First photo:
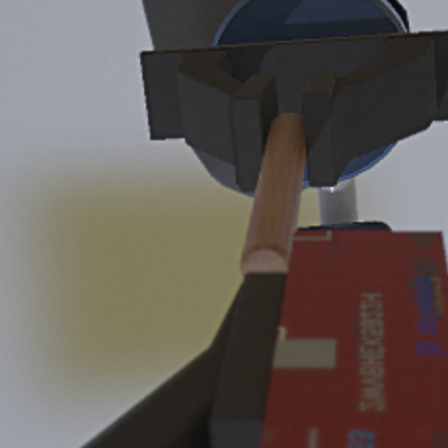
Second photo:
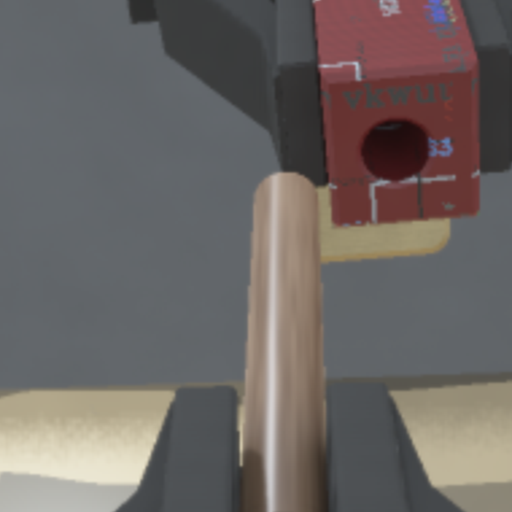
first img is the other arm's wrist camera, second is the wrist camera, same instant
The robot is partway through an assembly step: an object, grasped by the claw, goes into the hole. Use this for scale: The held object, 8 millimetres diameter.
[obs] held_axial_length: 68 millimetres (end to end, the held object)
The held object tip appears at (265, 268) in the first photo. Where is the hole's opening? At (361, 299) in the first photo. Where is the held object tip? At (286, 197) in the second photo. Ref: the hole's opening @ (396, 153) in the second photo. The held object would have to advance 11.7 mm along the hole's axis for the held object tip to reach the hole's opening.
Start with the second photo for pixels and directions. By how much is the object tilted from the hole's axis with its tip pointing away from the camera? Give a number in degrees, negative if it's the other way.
1.2
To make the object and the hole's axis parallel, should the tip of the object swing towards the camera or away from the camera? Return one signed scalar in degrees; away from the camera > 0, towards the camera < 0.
-1.2
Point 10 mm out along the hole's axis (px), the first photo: (362, 267)
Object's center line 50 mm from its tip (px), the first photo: (284, 158)
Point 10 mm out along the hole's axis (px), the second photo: (402, 188)
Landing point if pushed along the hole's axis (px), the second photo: (285, 155)
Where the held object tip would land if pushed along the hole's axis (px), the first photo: (258, 305)
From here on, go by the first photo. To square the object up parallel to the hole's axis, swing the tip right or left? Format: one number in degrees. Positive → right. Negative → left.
-0.8
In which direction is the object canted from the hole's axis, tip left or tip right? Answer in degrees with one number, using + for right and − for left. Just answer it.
0.8
